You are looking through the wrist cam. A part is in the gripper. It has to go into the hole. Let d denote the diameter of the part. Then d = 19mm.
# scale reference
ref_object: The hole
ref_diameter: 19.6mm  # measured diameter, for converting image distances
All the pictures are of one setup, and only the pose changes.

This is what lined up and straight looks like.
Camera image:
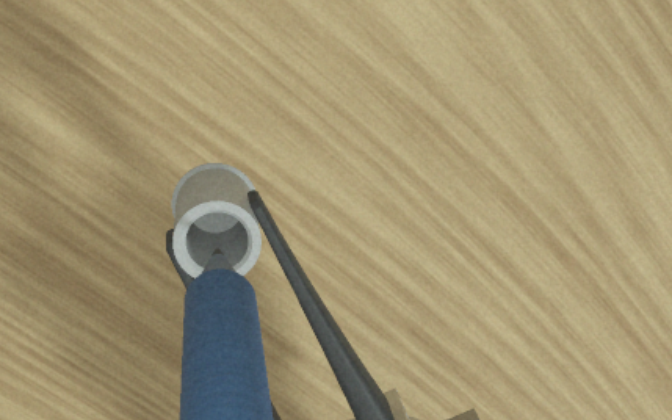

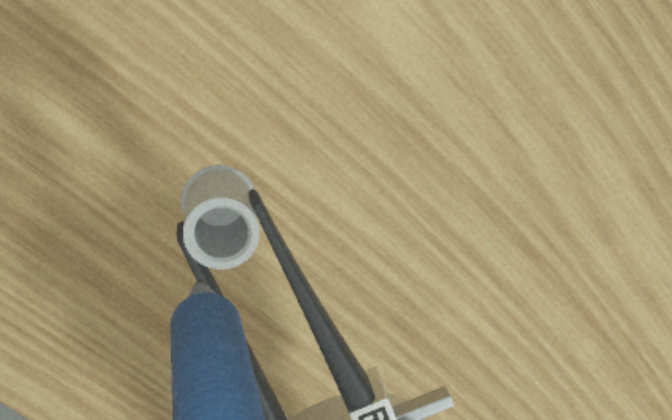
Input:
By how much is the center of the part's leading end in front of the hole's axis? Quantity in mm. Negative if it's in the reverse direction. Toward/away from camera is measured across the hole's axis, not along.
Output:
2.2
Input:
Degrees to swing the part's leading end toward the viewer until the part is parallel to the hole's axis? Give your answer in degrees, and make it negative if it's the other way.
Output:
5
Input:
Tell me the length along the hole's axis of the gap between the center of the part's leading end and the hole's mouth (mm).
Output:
48.9 mm

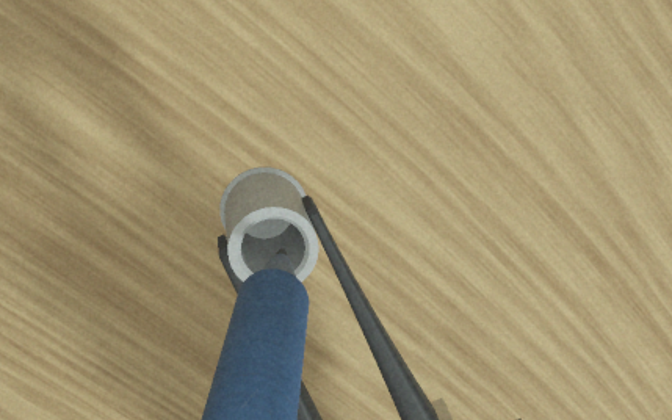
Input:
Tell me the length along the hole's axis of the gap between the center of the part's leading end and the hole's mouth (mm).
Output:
0.3 mm

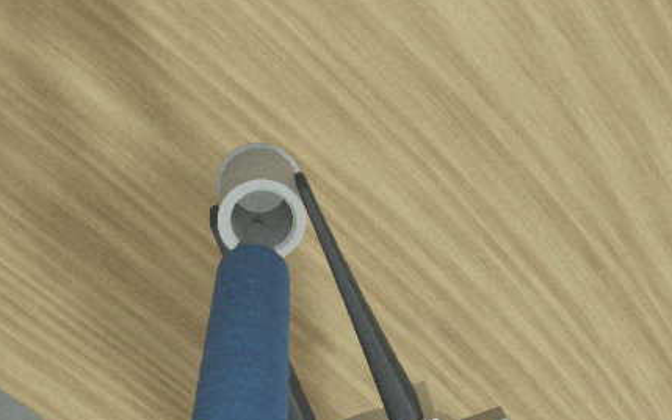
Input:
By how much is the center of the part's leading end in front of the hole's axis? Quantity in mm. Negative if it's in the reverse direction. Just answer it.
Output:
4.8
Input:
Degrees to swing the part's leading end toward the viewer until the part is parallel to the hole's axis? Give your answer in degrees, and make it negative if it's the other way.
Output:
-4
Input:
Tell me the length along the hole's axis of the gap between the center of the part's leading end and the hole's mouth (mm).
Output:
10.9 mm

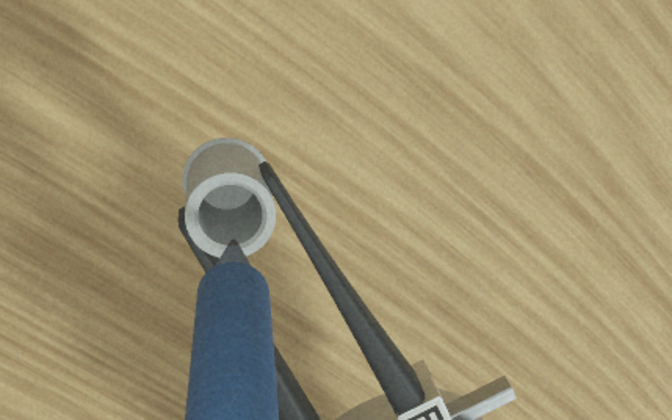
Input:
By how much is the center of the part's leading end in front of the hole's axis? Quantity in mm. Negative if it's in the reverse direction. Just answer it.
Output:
-6.9
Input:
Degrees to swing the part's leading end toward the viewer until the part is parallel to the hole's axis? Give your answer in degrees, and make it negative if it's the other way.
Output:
-1
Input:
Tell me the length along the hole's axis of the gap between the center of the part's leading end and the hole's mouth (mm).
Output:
3.7 mm

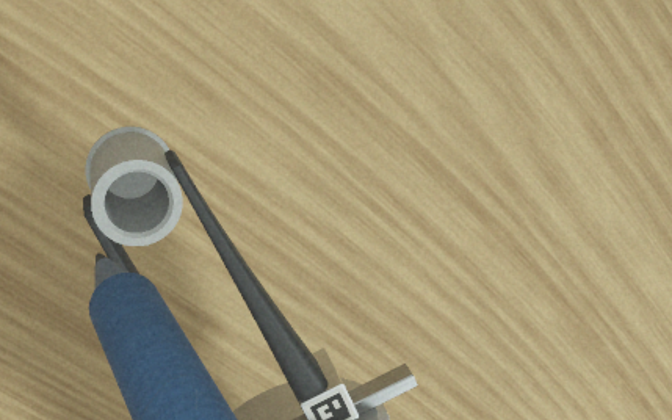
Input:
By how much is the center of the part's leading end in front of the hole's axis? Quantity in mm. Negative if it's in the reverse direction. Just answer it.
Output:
-12.5
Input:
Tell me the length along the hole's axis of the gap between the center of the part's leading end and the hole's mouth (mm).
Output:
6.9 mm

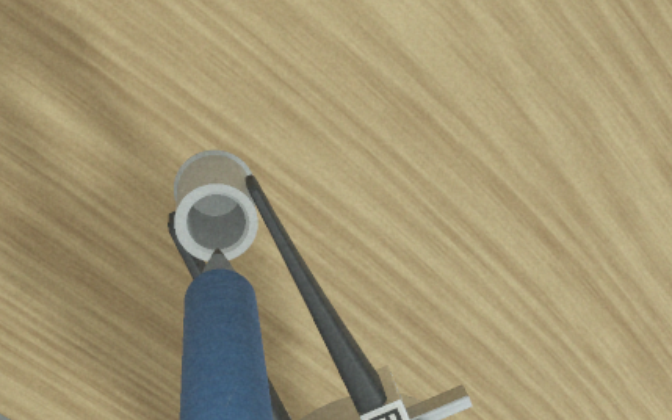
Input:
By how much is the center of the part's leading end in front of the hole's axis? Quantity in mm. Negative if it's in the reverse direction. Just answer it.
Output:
-0.2
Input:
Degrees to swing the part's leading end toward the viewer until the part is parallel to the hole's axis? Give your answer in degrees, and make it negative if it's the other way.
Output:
0
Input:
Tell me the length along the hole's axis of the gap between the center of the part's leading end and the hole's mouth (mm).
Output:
25.4 mm

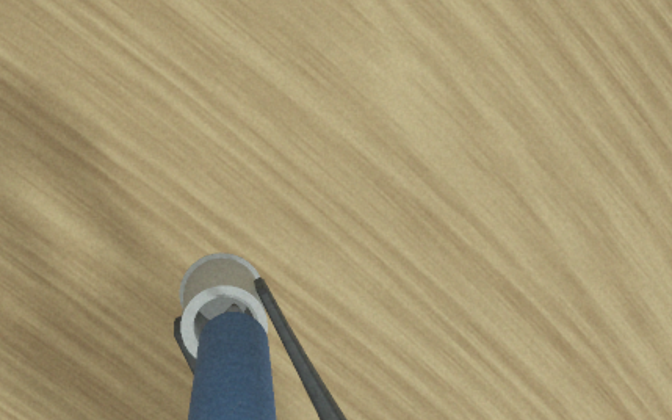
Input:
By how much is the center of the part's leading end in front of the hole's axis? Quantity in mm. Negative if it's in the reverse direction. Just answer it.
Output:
7.4
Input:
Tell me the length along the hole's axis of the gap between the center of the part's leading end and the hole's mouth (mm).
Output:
2.4 mm
